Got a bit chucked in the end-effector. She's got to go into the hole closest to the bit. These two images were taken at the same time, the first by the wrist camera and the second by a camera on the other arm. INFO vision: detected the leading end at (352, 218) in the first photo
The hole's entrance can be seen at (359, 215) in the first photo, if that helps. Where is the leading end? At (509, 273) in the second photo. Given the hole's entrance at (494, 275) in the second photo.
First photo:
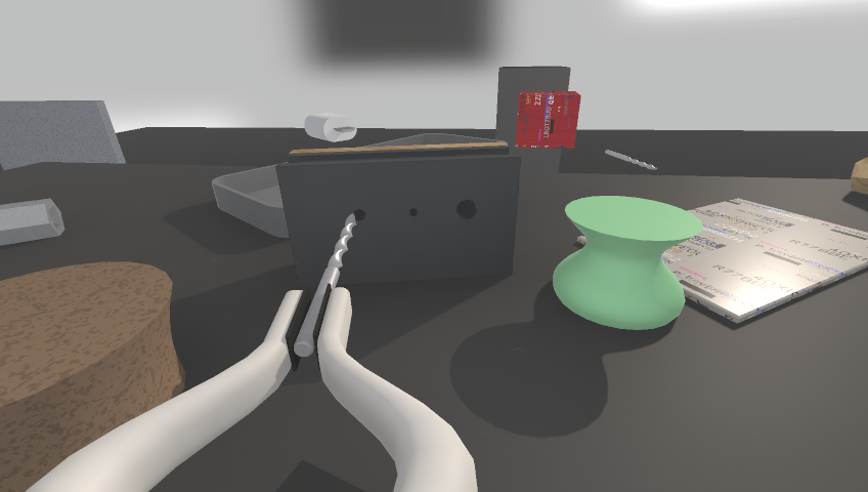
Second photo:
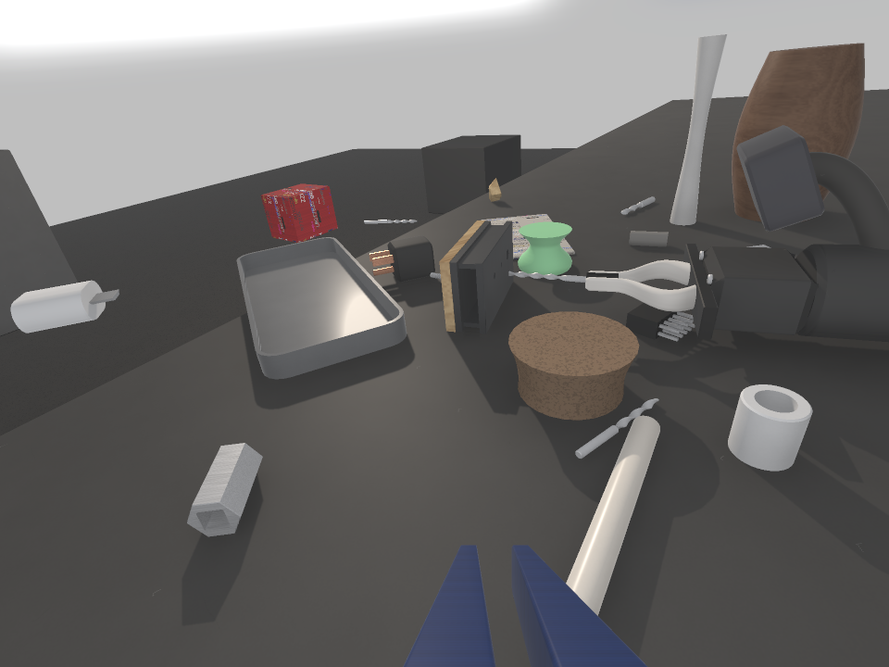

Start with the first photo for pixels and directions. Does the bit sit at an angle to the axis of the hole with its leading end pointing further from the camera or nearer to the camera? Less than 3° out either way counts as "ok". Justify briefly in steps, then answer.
Leading end at (352, 218)
50 mm back along its center line: (318, 308)
If it were straight, that would be at (330, 304)
The difference has a component of 6.2 px further from the camera
At about 3.98 px/mm, that's 6.2 / 3.98 = 1.6 mm
Its tail end leans asin(1.6 / 50) = 2° that way, so its leading end points nearer to the camera
=> ok

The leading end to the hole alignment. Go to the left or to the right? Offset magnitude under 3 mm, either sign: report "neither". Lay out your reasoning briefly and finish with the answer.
Leading end at (352, 218), hole at (359, 215)
Gap along the axis ≈ 9.7 mm
Pushed straight in, it lands at (355, 208)
Its miss has a component of 5.3 px to the left
Scale that way ≈ 2.92 px/mm
Offset = 5.3 / 2.92 = 1.8 mm
=> neither

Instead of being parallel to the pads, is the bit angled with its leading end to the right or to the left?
Right

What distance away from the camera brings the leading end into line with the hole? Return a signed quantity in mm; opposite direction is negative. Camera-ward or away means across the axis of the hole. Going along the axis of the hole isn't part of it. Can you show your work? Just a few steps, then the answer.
The first photo: leading end at (352, 218), hole at (359, 215)
The second photo: leading end at (509, 273), hole at (494, 275)
Let g be the gap along the axis, d the offset away from the first photo's camera, and s the offset to the right in the first photo
s ≈ -1.8 mm
In the first photo it looks 1.6 mm out along the axis: 0.36 g + 0.93 d + 0.02 s = 1.6
In the second photo it looks 9.0 mm out along the axis: 0.97 g + 0.02 d + 0.23 s = 9.0
Solving: g = 9.7 mm, d = -2.0 mm
=> 2.0
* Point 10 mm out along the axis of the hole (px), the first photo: (356, 225)
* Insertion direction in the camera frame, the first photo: [-0.09, -0.42, 0.90]
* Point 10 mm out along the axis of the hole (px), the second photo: (510, 276)
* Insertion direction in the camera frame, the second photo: [-0.94, -0.08, 0.33]
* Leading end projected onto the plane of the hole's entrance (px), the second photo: (494, 272)
